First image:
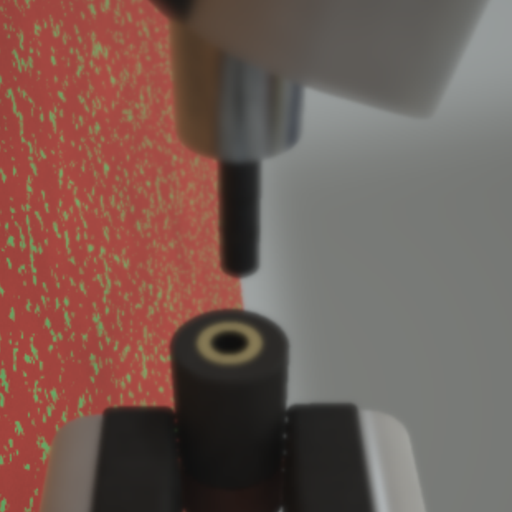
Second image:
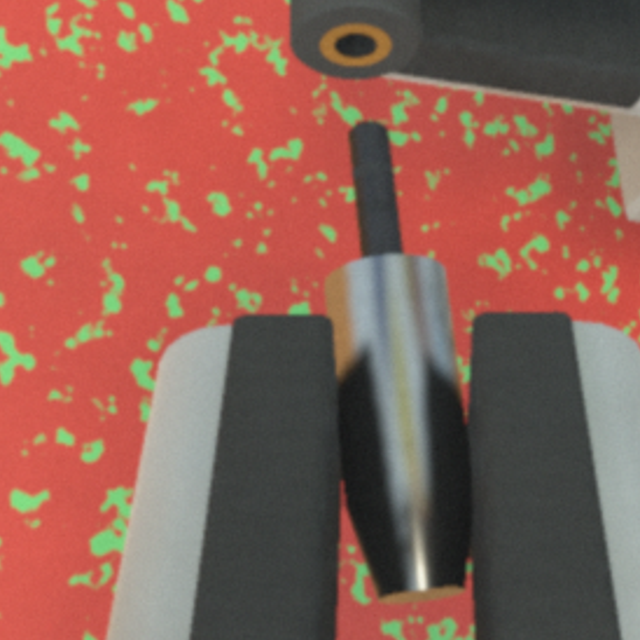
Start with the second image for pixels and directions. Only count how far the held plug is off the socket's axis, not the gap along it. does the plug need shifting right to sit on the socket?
no
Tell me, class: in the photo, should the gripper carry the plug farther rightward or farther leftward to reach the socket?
It should carry it farther leftward.
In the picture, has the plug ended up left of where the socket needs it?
No
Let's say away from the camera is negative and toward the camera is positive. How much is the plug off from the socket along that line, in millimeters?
+0.8 mm
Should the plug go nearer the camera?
No
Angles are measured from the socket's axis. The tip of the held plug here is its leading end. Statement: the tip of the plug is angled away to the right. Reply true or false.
false
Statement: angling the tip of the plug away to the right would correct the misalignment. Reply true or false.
true
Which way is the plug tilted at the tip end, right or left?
Left
